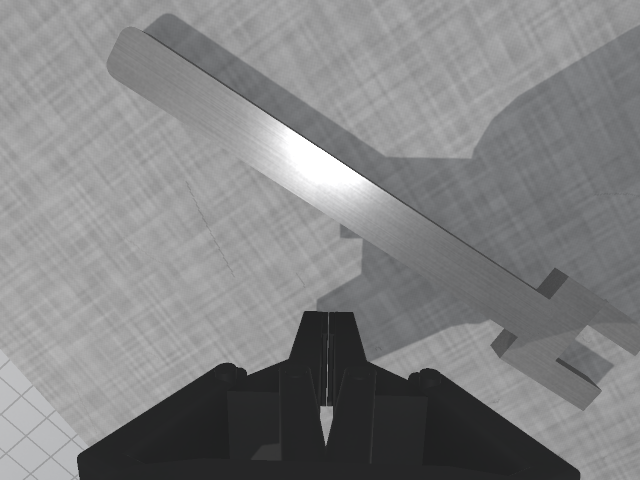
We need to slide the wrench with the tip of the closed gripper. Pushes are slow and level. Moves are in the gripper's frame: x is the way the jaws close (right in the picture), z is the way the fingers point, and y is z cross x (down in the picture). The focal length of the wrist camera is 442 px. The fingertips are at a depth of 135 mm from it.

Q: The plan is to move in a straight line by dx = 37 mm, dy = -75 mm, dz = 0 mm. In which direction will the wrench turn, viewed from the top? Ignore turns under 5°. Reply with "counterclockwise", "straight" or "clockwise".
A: clockwise
